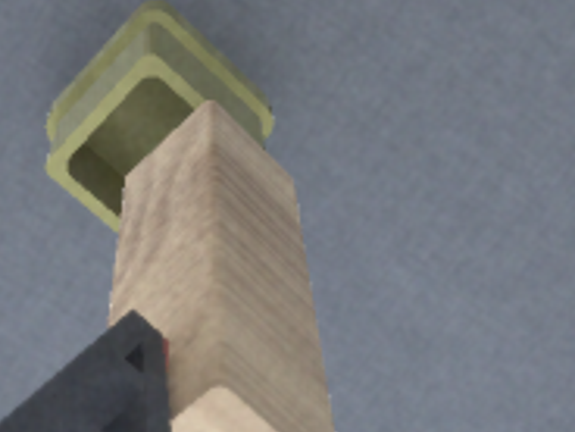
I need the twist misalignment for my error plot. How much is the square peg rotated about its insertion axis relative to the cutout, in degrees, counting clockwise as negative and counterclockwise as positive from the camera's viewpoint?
-3°
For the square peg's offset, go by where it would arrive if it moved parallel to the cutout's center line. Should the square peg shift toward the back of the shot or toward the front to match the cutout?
Toward the front
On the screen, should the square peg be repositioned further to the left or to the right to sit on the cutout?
It should be repositioned further to the left.
